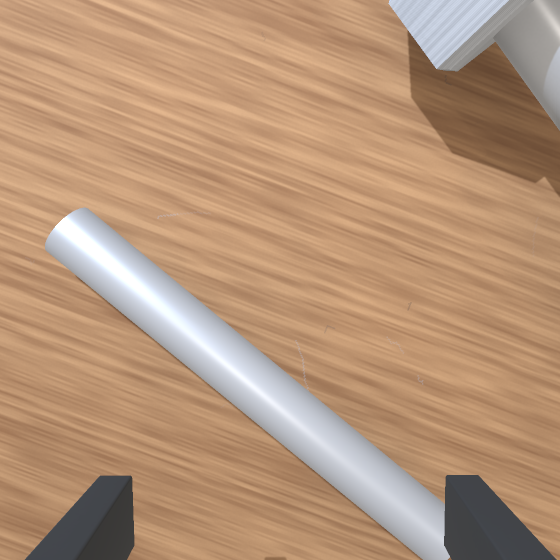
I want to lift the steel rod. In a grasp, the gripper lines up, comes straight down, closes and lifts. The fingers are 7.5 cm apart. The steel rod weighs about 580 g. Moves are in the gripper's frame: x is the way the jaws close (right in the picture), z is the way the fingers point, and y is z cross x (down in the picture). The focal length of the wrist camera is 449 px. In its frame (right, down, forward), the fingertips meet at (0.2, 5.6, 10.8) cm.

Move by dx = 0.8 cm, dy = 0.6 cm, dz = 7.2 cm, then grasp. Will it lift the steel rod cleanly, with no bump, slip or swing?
No
